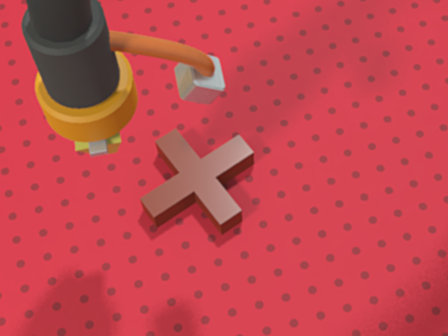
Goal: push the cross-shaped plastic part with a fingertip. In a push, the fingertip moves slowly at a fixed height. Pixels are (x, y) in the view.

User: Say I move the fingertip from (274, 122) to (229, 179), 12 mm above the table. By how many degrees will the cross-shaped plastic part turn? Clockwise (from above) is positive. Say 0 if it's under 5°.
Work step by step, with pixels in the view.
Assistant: In the view, it goes mostly down.
The center of mass is at (198, 180).
The push's line passes right of the center of mass.
Pushing down, right of the center of mass, turns it clockwise.
Answer: 24
